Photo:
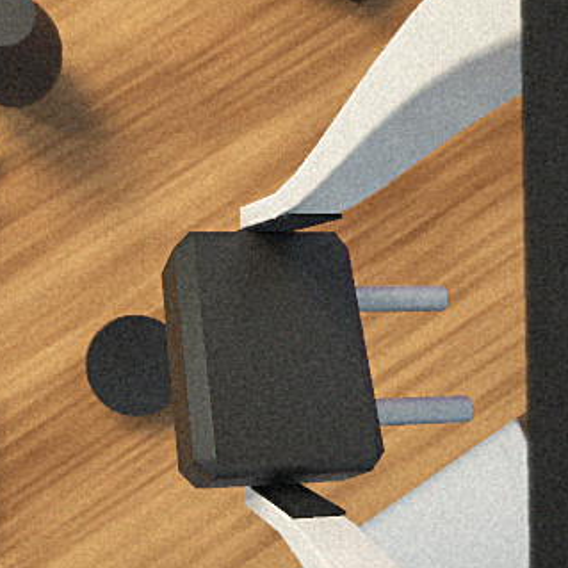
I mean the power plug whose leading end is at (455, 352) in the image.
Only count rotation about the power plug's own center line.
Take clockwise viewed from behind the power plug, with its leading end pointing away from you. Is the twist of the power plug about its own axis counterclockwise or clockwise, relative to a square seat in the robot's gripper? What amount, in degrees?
counterclockwise, 20°
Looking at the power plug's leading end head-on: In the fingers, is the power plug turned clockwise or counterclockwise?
clockwise
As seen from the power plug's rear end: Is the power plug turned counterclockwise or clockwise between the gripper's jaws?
counterclockwise
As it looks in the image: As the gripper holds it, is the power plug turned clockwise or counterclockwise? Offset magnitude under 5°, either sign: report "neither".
counterclockwise
